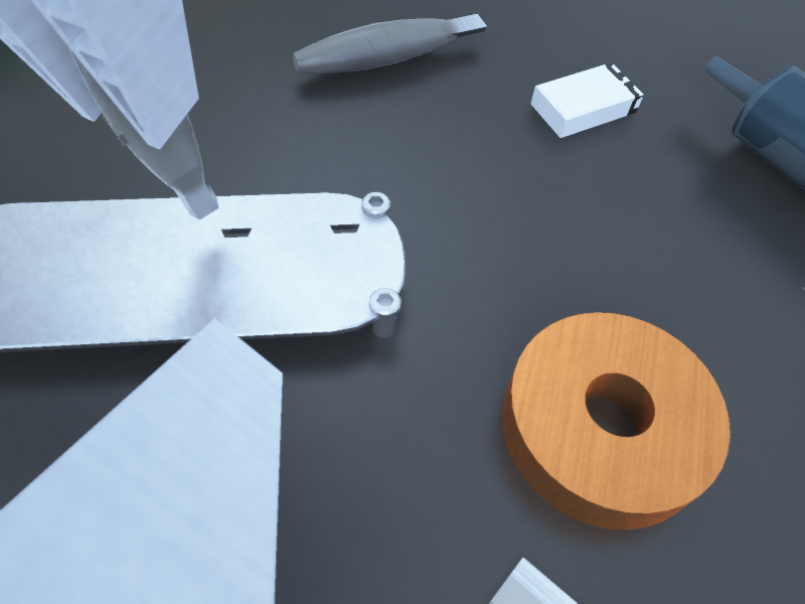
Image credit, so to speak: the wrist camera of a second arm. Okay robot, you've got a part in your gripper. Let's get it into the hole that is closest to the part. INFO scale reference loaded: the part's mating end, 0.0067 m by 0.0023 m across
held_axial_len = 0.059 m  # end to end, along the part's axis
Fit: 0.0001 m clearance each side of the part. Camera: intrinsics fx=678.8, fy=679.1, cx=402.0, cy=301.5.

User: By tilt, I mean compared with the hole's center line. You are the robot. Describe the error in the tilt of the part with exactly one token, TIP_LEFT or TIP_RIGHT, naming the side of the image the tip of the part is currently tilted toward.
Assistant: TIP_RIGHT
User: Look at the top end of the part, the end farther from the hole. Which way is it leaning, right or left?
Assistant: Left
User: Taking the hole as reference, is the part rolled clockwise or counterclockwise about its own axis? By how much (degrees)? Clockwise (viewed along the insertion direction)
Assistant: counterclockwise, 32 deg
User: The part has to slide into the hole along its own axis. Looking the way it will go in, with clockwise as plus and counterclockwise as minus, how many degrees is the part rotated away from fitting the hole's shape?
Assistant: -32°
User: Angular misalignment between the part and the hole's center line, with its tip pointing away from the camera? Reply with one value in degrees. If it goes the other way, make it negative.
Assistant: 7
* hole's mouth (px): (236, 232)
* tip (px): (206, 210)
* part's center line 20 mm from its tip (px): (172, 154)
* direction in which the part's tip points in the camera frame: [0.06, 0.40, 0.91]
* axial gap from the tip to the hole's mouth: 7.7 mm
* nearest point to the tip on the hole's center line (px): (230, 210)
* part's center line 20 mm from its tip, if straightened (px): (186, 140)
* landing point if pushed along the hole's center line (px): (213, 233)
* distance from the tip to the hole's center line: 5.1 mm
